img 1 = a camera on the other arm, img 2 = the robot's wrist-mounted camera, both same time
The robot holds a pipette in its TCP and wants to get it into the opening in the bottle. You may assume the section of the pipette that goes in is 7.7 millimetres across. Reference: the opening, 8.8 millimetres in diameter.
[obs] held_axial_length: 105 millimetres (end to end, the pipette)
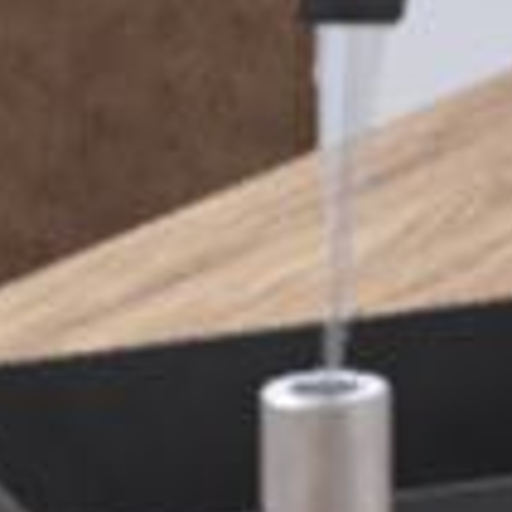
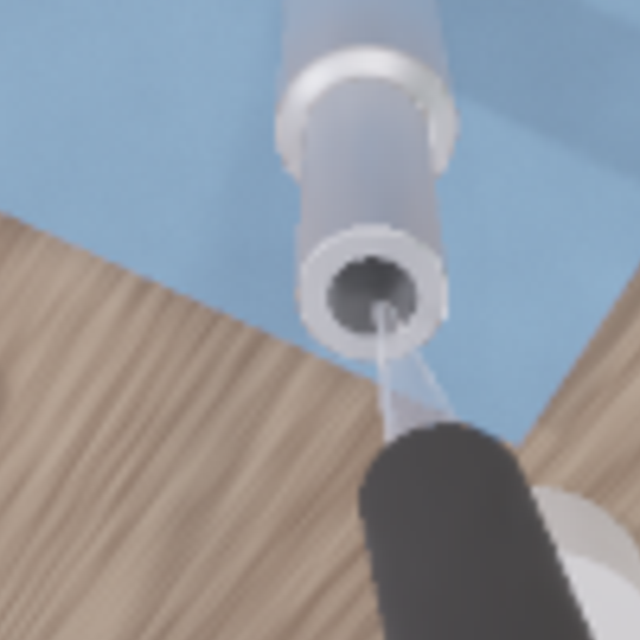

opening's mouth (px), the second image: (372, 297)
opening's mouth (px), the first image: (325, 387)
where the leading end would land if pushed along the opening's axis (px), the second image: (382, 297)
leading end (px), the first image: (333, 371)
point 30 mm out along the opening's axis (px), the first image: (321, 120)
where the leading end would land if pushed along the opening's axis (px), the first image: (333, 387)

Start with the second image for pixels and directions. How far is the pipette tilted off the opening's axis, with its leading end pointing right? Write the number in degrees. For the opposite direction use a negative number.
-5
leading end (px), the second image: (383, 306)

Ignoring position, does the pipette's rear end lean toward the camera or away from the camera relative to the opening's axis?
toward

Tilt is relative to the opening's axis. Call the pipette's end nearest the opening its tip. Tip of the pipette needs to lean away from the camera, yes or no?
No
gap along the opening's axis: 1.8 mm
